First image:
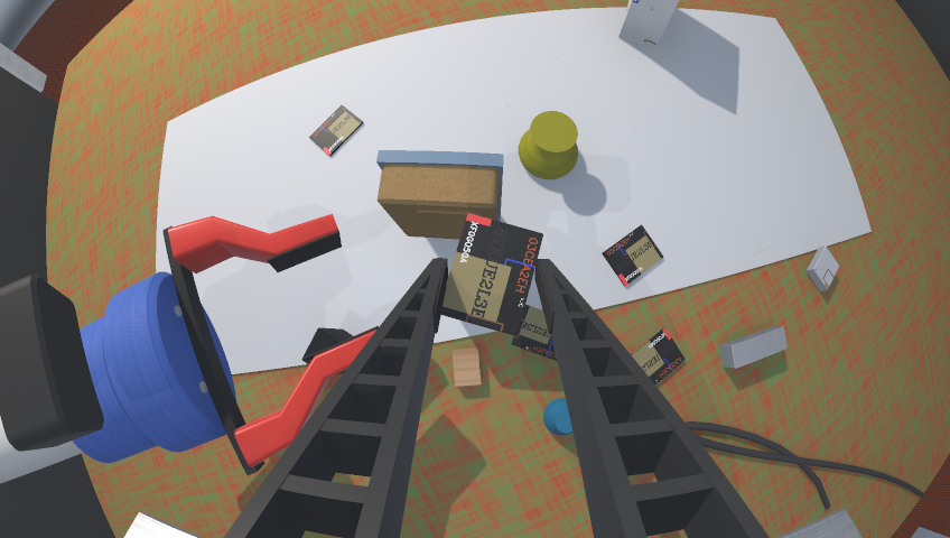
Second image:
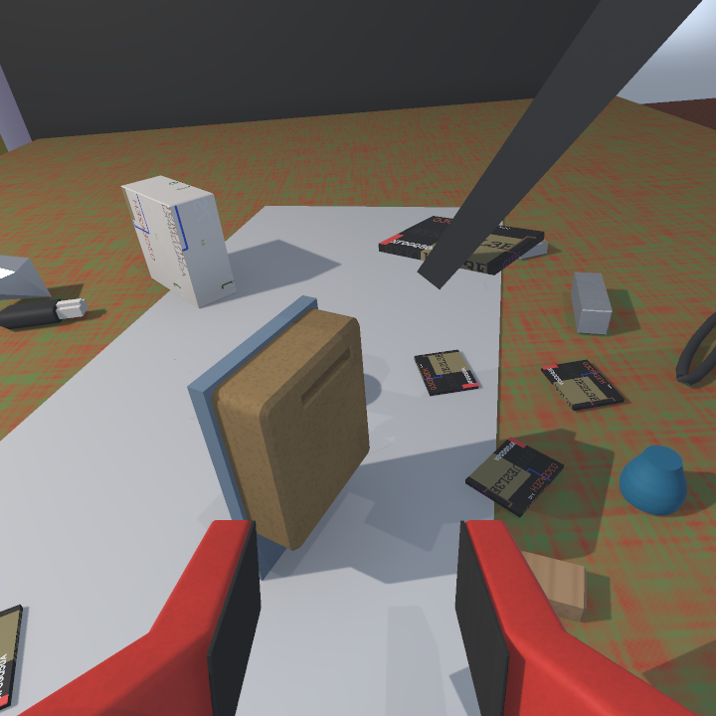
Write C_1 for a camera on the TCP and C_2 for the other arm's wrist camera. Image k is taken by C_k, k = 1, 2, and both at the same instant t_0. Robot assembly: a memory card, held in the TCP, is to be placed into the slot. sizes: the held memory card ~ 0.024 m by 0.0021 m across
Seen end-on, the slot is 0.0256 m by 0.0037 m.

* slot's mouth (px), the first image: (447, 211)
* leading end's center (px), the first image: (505, 224)
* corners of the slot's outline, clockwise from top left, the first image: (415, 208), (478, 212), (478, 214), (417, 211)
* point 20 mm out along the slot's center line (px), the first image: (442, 260)
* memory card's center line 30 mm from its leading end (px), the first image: (478, 318)
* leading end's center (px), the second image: (406, 232)
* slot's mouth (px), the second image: (329, 375)
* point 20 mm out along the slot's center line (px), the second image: (393, 393)
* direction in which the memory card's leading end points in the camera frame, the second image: [-0.75, -0.29, 0.60]
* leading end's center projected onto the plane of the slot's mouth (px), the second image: (361, 226)
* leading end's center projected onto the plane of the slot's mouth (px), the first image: (508, 182)

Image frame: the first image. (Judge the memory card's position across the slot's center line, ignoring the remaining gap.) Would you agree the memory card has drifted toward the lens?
Yes

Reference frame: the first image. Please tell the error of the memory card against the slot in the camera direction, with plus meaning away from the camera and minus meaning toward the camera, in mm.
-37 mm

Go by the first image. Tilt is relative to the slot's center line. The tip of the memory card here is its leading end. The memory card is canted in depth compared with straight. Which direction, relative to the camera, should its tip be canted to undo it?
Toward the camera

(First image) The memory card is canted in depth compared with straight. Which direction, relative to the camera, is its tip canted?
Away from the camera
